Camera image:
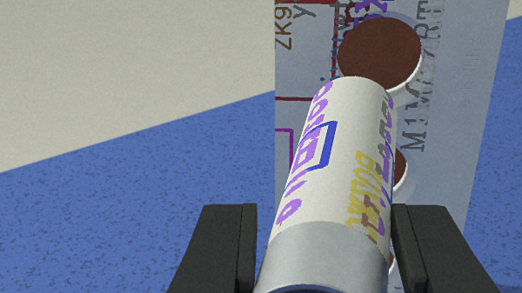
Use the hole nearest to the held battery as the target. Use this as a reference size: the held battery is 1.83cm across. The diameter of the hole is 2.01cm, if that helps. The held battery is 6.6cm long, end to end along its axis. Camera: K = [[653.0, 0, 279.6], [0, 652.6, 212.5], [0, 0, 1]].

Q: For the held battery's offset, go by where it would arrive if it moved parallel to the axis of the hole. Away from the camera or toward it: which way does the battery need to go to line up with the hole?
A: toward
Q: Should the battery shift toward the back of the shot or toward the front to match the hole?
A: Toward the front
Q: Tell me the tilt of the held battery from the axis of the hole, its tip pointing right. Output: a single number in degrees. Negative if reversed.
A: 7
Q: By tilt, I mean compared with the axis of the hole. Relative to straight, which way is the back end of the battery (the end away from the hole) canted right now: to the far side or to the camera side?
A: Camera side
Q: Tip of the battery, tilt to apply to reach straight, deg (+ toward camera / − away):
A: 2°
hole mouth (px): (380,63)
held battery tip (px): (352,116)
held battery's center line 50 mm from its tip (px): (325,265)
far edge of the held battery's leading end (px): (358,154)
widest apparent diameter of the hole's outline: 89 px
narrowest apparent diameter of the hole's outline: 82 px
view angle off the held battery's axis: 26°
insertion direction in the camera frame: [0.05, -0.57, 0.82]
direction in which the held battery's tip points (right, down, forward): [0.17, -0.56, 0.81]
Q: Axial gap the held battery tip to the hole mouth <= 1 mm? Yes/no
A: no
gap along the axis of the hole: 19.5 mm
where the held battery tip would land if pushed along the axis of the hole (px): (349,79)
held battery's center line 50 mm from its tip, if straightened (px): (366,269)
